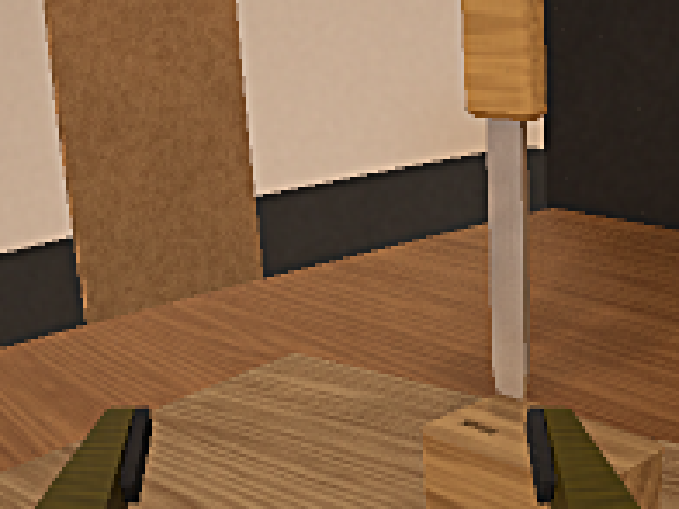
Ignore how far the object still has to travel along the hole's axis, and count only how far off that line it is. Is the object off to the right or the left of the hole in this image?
The right
